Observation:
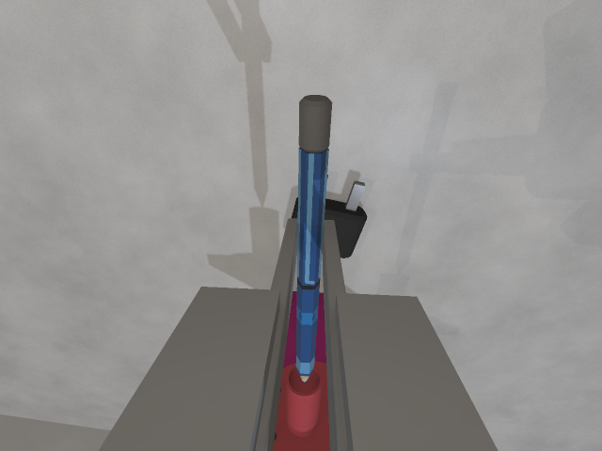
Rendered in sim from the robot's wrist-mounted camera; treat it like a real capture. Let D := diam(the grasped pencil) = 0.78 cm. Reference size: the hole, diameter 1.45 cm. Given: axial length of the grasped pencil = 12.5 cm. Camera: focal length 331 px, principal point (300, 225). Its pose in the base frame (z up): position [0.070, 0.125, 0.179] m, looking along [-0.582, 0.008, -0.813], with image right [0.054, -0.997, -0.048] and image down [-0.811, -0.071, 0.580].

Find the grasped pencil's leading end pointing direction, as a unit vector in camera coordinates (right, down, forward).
[-0.02, 0.81, 0.58]
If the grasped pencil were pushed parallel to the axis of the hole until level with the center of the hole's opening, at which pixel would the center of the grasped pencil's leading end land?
(304, 384)
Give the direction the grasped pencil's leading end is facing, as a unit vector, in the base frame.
[-1.00, -0.04, 0.00]
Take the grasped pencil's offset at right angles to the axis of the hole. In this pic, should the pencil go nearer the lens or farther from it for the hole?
Farther
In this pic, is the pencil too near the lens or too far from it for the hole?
Too near
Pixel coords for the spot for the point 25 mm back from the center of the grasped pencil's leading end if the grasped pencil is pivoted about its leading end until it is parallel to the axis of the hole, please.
(306, 350)
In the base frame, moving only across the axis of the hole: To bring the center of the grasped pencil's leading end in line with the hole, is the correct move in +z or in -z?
-z
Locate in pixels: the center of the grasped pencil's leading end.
(304, 382)
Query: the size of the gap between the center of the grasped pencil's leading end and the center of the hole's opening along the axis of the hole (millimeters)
1.5 mm
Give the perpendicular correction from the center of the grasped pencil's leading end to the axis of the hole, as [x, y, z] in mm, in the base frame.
[0.0, 0.1, -3.0]
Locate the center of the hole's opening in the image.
(304, 378)
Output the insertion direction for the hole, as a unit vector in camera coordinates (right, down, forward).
[-0.02, 0.81, 0.58]
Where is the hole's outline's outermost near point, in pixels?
(303, 393)
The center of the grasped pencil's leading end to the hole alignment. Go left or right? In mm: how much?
Left, 0.2 mm
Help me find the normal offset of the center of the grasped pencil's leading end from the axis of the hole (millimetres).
3.0 mm
